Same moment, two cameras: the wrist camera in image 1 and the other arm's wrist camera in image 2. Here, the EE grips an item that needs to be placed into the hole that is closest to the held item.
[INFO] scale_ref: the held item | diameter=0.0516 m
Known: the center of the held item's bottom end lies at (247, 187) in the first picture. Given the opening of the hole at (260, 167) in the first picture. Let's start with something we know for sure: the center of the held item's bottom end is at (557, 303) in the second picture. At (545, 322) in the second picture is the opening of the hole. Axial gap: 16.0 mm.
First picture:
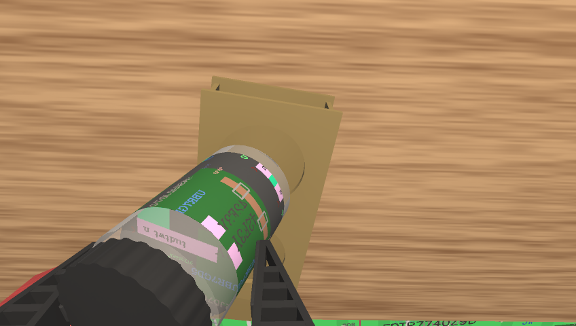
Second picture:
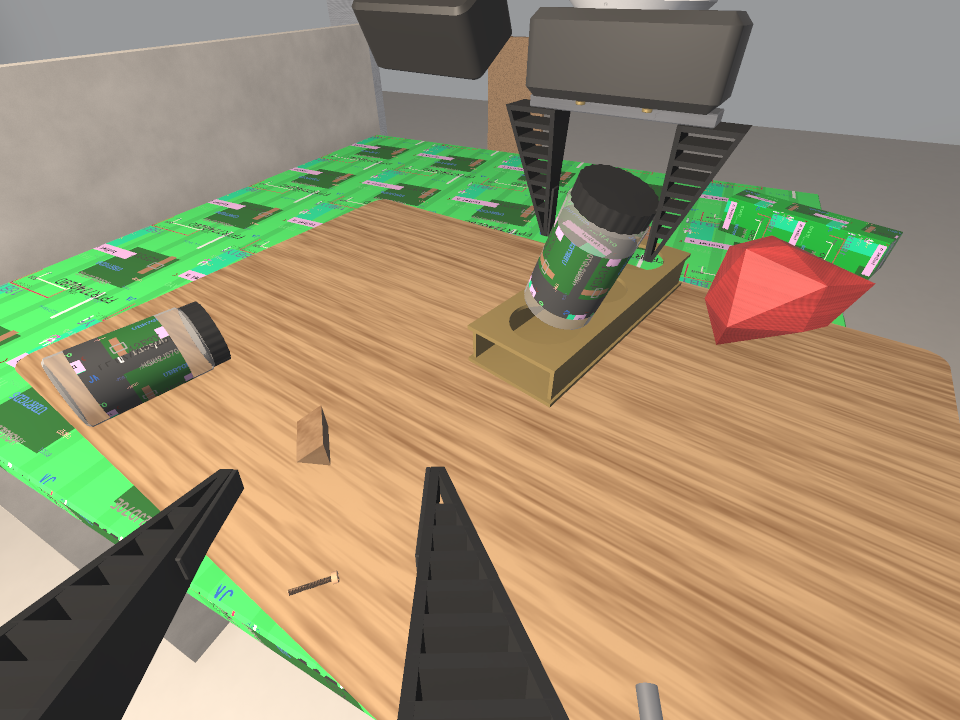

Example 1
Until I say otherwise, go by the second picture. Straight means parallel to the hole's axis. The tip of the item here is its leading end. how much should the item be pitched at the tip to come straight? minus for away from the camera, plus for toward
+10°
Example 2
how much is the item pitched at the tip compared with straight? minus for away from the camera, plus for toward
-10°
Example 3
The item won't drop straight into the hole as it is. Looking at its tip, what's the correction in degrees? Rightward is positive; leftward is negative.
+16°
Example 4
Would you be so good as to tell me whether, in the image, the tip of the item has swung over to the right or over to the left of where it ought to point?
It has swung 16° over to the left.
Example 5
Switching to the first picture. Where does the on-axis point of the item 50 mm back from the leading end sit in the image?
(198, 241)
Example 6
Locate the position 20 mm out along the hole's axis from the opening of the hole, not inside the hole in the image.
(257, 184)
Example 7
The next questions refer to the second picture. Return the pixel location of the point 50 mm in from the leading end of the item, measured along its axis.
(586, 250)
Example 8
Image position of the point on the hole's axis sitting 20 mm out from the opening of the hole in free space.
(547, 299)
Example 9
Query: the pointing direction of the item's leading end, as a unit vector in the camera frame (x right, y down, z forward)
[-0.24, 0.59, 0.77]
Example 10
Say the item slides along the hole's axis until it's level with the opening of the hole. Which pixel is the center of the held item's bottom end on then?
(555, 322)
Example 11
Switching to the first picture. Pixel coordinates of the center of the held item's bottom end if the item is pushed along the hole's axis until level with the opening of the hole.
(249, 173)
